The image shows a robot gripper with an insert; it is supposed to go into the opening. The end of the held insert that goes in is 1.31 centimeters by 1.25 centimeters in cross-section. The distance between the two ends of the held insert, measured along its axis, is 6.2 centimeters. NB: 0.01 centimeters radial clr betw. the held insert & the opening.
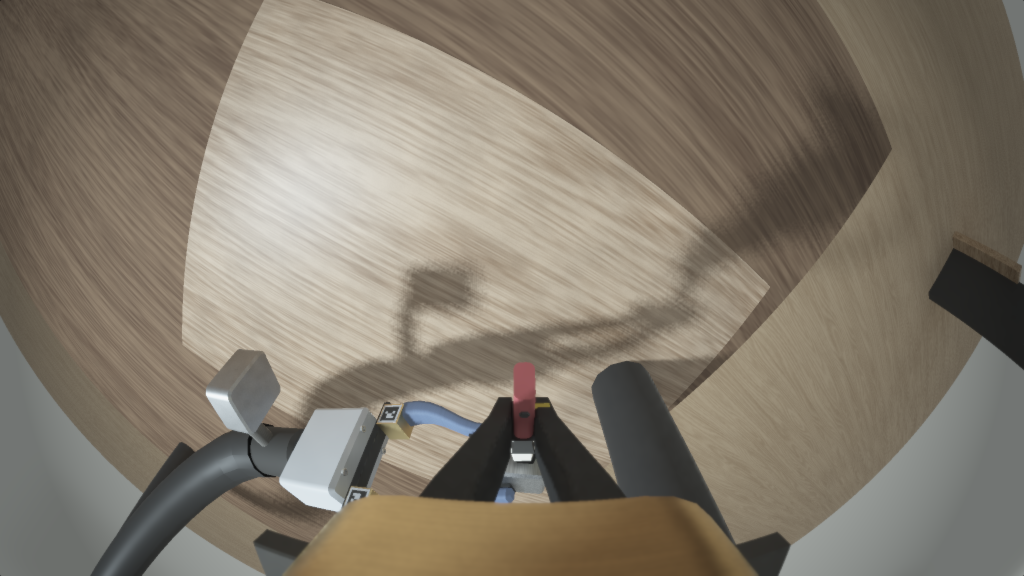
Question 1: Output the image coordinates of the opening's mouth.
[525, 453]

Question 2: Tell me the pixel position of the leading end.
[522, 451]

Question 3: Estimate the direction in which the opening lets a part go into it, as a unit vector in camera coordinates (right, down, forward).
[-0.01, 0.83, 0.56]

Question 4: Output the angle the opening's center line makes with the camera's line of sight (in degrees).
30.2

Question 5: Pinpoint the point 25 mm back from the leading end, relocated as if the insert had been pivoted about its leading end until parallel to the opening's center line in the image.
[524, 422]

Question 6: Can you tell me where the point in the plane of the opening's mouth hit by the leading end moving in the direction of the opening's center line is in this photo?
[522, 455]

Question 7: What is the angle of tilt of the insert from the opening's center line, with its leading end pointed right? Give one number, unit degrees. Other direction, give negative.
+0.9

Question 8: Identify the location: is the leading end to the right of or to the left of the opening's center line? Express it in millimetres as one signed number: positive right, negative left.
-1.8

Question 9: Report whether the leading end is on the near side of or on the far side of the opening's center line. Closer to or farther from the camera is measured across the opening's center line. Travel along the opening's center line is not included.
Near side

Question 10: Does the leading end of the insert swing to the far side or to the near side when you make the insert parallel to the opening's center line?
Near side

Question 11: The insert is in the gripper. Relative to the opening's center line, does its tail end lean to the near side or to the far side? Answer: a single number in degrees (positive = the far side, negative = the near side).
-6.3

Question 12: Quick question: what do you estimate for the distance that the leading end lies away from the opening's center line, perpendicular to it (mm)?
2.3
